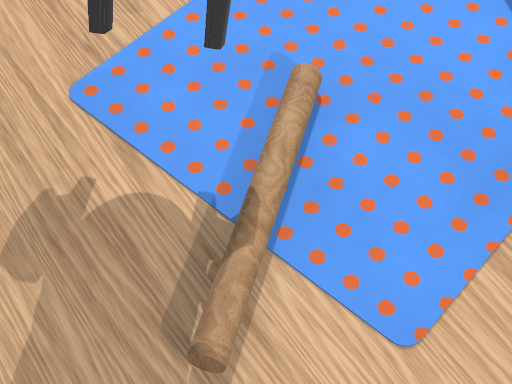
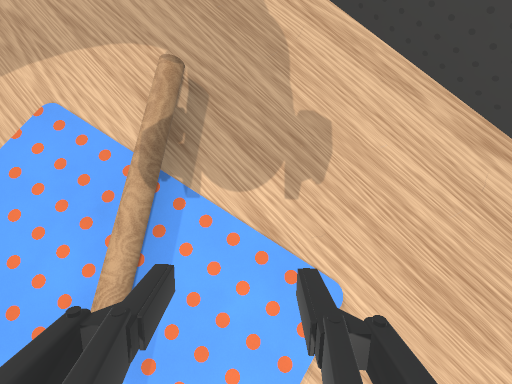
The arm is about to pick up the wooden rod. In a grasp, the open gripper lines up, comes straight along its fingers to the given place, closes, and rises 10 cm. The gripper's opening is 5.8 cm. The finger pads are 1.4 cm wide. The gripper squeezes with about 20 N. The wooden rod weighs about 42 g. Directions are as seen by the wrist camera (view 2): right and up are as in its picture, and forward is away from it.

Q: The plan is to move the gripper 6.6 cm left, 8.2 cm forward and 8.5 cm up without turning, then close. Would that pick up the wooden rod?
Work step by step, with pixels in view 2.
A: Open fingertips: (117, 133) and (194, 135)
Their height above the table: 1.0 cm
Way in: clear.
The fingers overlap it by 1.6 cm from their tips.
Width at the pads: 2.1 cm
Once gripped, the pads press on it about 10° from head-on.
Weight: about 42 g
Center of mass: (141, 183)
The pads can hold that.
Answer: Yes.
